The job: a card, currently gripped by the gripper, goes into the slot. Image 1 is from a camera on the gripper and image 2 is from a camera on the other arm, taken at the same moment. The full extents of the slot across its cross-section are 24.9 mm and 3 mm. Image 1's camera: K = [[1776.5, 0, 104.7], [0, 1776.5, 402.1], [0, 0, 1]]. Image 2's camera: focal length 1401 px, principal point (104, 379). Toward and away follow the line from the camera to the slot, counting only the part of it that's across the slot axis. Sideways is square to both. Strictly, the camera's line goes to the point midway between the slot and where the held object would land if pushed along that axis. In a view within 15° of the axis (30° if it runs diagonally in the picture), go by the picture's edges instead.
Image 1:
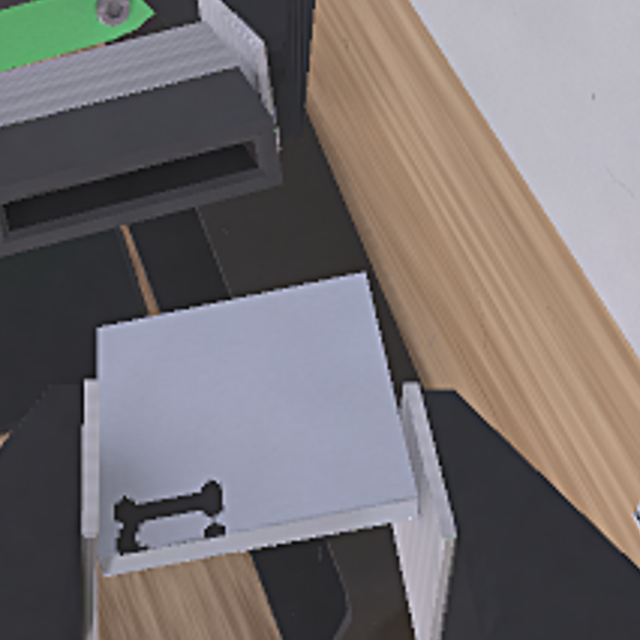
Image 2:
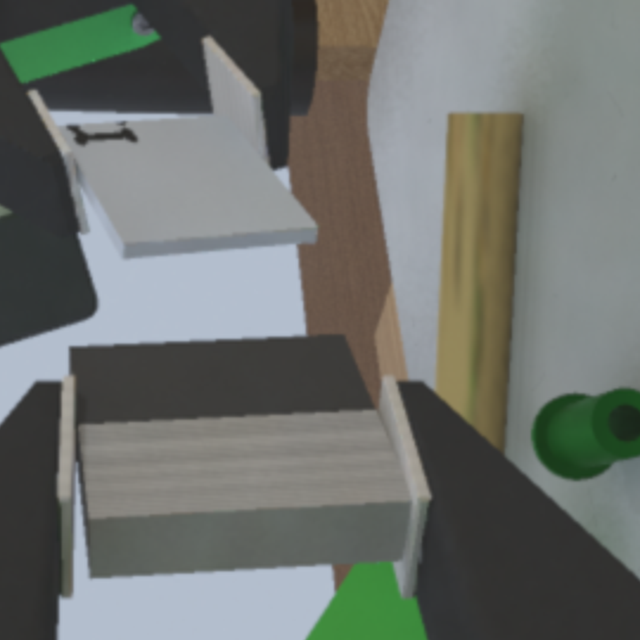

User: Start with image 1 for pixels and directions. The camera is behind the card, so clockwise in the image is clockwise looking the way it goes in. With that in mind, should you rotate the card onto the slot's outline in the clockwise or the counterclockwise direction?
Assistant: Rotate it in the clockwise direction.

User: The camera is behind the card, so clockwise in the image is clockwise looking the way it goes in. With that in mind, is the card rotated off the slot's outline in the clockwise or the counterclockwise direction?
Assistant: It's rotated off in the counterclockwise direction.

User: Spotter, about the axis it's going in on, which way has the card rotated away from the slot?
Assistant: Counterclockwise

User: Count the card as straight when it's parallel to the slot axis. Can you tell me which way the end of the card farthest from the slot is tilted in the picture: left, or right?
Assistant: Left

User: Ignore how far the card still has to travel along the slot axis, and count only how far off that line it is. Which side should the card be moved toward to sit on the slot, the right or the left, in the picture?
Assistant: left

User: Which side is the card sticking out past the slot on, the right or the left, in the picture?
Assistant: right

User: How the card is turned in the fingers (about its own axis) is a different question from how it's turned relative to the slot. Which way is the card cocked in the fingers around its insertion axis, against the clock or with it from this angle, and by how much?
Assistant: Against the clock, 15°

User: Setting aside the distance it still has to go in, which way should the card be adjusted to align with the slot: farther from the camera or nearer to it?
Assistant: Nearer

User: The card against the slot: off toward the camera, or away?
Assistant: away

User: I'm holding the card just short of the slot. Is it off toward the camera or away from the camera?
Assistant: It's off away from the camera.
